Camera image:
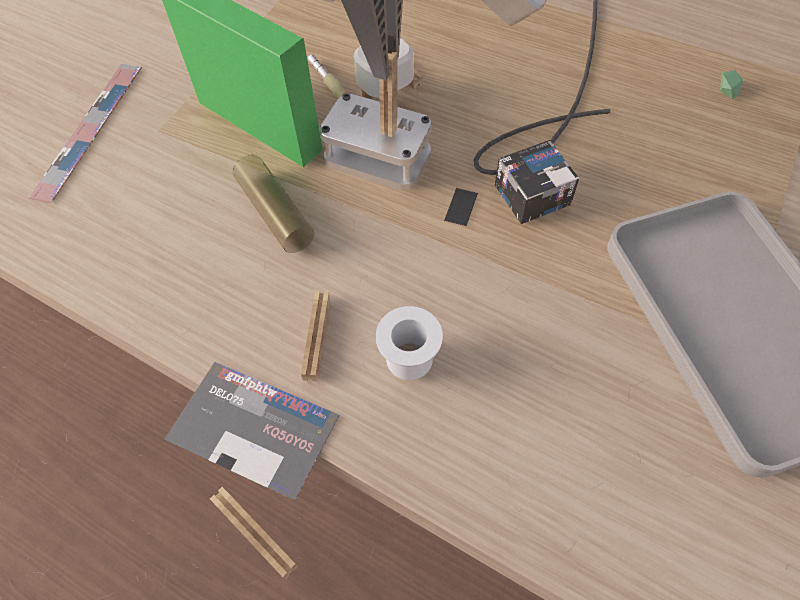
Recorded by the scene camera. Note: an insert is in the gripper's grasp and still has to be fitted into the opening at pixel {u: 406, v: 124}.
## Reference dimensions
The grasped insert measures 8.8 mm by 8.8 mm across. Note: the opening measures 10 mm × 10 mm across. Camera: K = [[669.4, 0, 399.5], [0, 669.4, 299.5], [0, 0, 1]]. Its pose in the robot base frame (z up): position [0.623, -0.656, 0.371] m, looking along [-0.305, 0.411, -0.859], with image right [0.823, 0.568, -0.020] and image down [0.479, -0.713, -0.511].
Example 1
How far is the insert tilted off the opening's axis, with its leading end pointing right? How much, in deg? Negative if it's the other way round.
-2

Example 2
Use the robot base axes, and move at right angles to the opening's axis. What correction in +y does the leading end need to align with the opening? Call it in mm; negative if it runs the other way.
+15

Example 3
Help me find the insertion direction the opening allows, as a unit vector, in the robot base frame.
[0.00, 0.00, -1.00]

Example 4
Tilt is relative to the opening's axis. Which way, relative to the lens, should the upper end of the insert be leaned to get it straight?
Toward the lens

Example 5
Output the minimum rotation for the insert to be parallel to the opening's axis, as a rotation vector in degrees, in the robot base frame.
[7, 3, 0]

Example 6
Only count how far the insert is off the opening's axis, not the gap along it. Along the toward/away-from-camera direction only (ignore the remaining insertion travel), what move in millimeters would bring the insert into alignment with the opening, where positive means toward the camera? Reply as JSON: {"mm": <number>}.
{"mm": -9}

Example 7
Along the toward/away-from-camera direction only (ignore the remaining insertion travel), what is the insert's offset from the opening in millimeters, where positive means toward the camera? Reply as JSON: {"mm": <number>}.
{"mm": 9}

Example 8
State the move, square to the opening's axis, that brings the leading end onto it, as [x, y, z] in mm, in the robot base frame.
[4.3, 14.8, 0.0]

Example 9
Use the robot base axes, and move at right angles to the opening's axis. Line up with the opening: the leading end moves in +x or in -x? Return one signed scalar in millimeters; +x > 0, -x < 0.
+4

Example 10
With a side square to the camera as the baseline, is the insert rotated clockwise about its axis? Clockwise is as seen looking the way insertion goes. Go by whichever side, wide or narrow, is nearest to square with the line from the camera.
Yes

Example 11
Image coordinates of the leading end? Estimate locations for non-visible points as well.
(388, 132)

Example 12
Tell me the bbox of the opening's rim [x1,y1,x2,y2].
[397, 118, 415, 130]

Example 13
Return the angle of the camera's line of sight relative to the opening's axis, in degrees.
45°

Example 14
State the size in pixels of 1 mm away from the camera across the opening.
1.0

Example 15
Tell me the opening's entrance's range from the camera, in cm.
48.2 cm

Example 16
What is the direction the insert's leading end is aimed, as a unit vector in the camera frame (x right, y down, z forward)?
[-0.01, 0.62, 0.78]

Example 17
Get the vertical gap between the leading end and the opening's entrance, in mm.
3 mm

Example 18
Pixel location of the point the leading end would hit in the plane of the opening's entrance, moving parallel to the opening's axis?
(388, 135)

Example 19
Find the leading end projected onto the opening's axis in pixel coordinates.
(406, 121)

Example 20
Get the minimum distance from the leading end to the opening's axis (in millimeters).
15 mm
